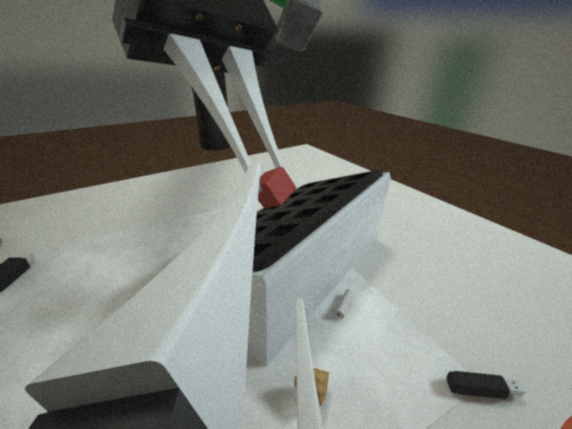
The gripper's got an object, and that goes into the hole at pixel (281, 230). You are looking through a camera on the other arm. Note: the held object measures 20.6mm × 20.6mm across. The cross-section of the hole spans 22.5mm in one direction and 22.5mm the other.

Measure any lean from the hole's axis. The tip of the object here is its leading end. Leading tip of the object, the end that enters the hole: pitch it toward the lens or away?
Toward the lens

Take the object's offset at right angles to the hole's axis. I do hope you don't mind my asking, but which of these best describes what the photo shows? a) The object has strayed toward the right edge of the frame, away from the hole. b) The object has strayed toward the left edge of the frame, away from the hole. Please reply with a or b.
a

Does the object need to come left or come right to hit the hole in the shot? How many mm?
Left, 7.0 mm

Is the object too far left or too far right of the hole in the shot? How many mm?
Right, 7.0 mm

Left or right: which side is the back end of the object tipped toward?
Left

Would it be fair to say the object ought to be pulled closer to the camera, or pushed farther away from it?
pushed

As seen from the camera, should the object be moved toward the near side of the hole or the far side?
far

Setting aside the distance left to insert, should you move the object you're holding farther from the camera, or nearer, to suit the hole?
Farther
